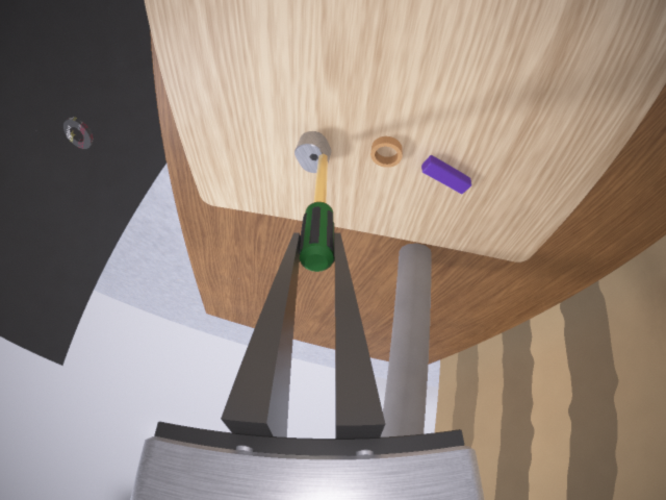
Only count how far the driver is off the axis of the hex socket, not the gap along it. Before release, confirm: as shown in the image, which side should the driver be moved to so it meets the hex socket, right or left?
Left
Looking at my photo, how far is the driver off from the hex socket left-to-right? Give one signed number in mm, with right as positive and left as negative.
+7 mm
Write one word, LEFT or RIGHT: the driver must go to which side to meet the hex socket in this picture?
LEFT
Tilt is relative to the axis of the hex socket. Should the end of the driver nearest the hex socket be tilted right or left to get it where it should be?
right
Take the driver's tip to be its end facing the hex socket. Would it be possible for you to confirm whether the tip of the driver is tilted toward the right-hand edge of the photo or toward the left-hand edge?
It is tilted toward the left-hand edge.
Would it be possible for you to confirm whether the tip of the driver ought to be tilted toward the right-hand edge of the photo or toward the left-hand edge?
It ought to be tilted toward the right-hand edge.
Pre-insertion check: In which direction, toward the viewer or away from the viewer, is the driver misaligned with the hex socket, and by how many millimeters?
Toward the viewer, 5 mm
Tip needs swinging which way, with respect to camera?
Toward the camera.
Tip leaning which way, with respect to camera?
Away from the camera.
